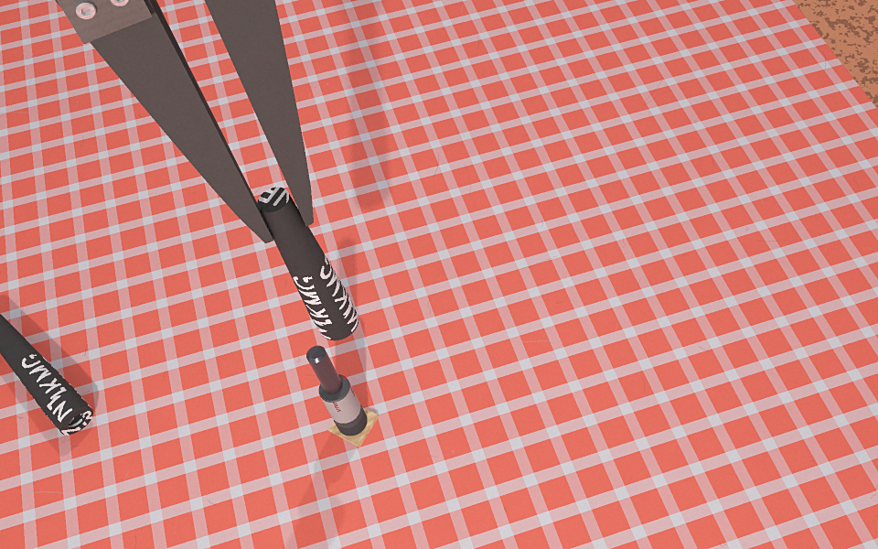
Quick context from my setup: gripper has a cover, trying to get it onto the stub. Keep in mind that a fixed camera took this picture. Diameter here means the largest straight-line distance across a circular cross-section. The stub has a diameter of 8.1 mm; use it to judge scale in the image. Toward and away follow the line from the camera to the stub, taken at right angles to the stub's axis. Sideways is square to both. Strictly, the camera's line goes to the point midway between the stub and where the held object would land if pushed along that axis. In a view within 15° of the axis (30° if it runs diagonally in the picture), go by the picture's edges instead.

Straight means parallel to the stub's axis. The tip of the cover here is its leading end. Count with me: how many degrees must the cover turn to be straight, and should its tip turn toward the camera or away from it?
2 degrees, away from the camera.
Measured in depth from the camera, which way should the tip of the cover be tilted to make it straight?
Away from the camera
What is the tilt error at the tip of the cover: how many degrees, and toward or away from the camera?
2° toward the camera
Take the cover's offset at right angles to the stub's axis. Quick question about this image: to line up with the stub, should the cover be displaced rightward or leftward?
It should be displaced leftward.
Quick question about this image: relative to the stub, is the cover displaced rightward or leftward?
It's displaced rightward.
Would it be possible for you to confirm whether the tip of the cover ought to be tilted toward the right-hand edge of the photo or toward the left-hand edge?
It ought to be tilted toward the left-hand edge.
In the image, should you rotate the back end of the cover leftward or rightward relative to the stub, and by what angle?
Rightward, 2°
